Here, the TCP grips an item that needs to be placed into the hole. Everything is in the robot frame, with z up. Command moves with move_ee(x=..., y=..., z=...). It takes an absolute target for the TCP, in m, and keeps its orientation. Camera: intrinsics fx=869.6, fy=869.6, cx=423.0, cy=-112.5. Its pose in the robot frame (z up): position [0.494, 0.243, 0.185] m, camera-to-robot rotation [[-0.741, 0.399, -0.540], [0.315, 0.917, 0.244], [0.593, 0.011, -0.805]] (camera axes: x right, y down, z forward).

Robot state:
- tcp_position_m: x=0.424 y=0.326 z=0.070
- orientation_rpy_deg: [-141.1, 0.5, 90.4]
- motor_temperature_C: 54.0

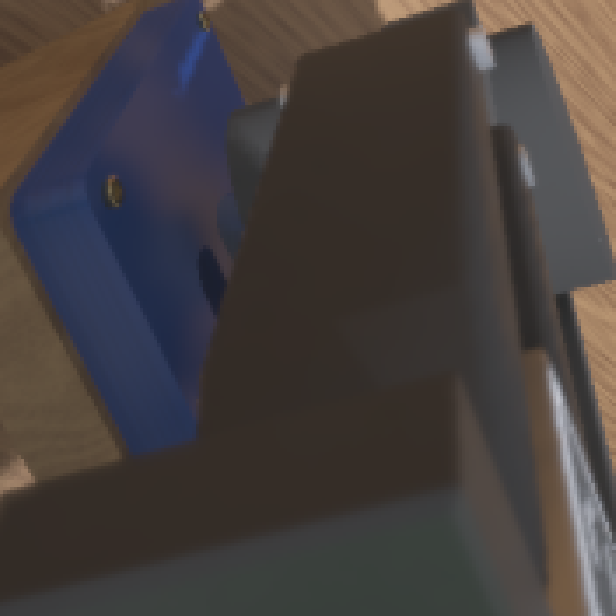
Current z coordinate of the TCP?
0.070
